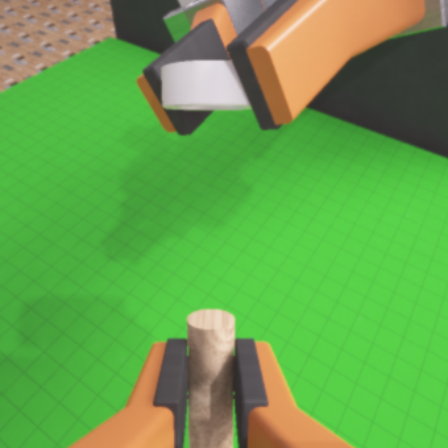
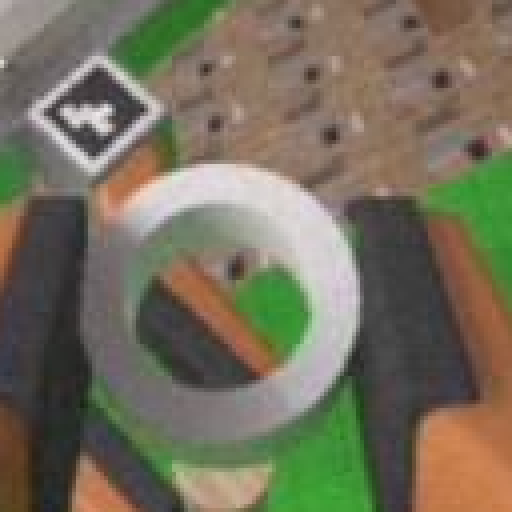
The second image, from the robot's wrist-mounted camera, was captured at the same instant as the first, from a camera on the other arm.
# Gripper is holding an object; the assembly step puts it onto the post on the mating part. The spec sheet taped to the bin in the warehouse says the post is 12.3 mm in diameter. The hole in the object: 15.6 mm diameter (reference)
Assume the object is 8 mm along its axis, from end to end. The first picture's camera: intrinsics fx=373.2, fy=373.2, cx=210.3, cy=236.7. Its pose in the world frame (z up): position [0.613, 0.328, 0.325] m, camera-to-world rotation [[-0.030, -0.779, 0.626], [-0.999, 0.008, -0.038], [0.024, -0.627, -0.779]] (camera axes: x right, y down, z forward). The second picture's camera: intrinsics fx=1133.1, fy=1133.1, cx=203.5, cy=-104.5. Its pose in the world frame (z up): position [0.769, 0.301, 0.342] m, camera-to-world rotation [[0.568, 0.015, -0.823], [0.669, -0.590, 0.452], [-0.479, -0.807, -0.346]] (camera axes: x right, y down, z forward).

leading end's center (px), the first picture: (212, 107)
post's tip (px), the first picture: (210, 318)
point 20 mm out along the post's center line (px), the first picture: (210, 243)
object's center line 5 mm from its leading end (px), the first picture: (212, 84)
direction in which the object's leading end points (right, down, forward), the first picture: [0.00, 0.96, 0.28]
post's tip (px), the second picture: (223, 456)
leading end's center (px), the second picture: (223, 328)
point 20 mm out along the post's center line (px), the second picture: (223, 414)
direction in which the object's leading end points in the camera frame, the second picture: [0.07, 0.65, 0.75]
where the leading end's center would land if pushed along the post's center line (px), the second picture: (223, 461)
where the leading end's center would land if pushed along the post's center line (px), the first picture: (212, 318)
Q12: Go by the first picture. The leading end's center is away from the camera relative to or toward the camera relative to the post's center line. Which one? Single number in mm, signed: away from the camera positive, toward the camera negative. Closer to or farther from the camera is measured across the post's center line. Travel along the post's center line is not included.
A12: 0.4
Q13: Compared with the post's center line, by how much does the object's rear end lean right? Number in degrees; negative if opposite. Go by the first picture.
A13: 0
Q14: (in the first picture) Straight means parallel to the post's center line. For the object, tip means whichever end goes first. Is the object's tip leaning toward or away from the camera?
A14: It's leaning away from the camera.
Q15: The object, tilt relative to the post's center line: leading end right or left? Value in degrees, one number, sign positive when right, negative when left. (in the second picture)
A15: 3
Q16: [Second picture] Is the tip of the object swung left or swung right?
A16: It's swung right.
